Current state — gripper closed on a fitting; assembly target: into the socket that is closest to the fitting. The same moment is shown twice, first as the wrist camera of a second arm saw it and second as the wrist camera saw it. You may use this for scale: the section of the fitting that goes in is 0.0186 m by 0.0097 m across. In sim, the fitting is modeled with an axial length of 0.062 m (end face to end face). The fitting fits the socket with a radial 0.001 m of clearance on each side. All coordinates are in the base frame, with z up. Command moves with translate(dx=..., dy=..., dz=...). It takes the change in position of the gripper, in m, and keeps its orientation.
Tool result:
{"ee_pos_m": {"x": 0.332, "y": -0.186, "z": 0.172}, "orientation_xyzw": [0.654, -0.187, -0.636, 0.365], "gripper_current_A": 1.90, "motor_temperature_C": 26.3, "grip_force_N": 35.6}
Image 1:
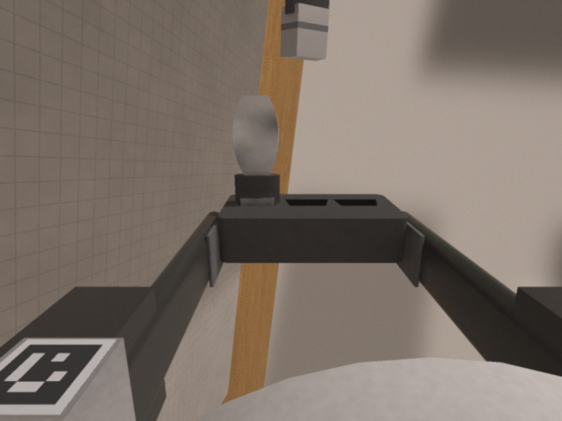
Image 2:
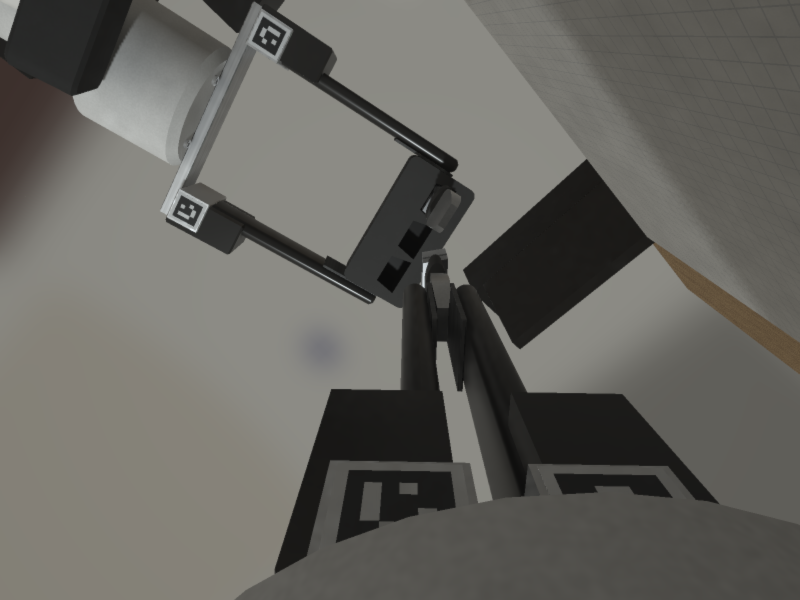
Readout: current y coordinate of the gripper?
-0.186 m
